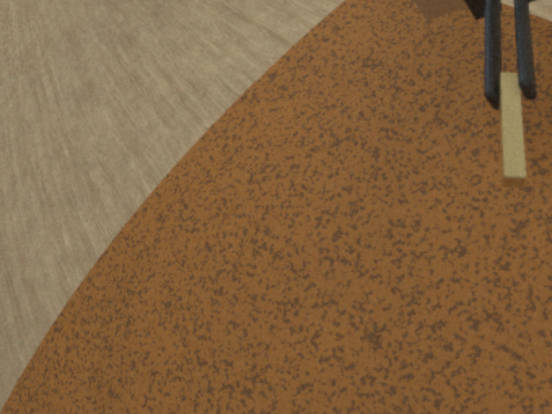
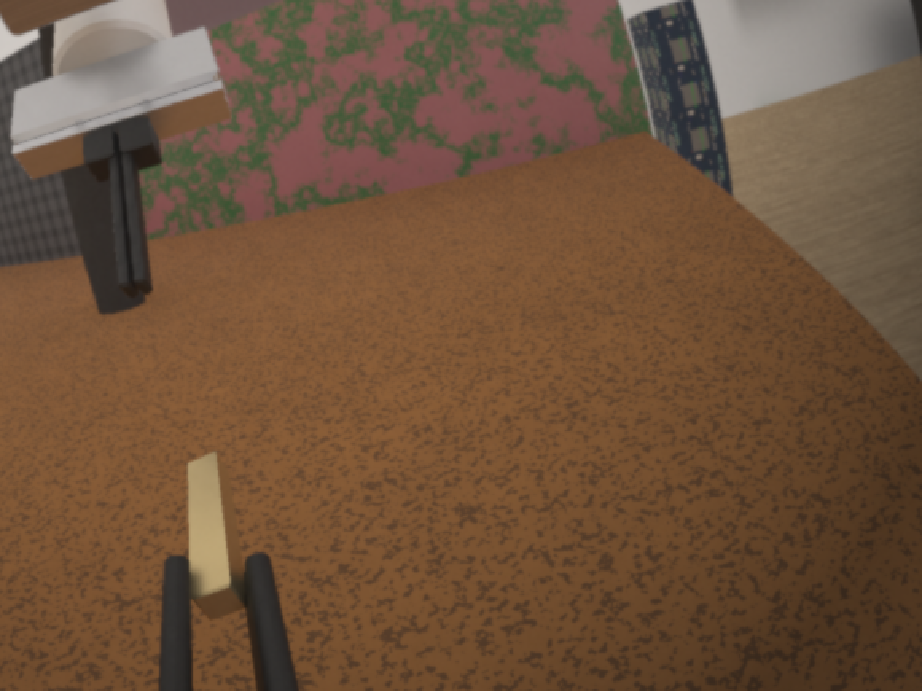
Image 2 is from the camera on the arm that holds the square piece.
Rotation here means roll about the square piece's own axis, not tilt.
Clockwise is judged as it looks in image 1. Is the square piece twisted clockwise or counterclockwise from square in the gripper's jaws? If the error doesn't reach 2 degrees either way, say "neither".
clockwise
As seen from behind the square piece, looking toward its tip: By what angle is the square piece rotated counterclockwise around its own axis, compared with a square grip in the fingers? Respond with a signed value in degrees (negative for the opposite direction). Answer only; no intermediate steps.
28
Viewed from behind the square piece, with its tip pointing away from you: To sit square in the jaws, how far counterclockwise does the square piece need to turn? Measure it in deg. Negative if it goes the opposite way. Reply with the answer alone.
-28
